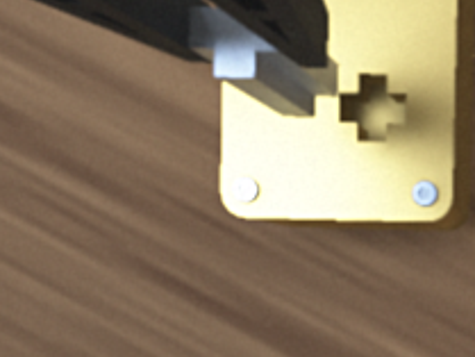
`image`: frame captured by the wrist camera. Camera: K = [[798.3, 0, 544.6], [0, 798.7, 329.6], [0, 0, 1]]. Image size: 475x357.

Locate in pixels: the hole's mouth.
(372, 107)
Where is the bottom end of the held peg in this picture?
(300, 79)
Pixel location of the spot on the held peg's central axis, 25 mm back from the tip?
(242, 34)
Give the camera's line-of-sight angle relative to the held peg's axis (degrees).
23.9°
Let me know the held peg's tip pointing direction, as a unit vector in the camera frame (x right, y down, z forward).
[0.04, -0.04, 1.00]
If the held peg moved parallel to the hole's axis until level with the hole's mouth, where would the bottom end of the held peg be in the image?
(335, 106)
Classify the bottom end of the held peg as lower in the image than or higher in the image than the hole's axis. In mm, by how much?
0 mm
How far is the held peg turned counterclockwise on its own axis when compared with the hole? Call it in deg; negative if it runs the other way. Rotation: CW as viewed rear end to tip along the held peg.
-1.7
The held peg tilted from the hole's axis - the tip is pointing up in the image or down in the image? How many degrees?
0.0°
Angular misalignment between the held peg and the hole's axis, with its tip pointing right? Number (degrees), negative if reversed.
0.0
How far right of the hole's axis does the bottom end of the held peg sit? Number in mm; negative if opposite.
-8
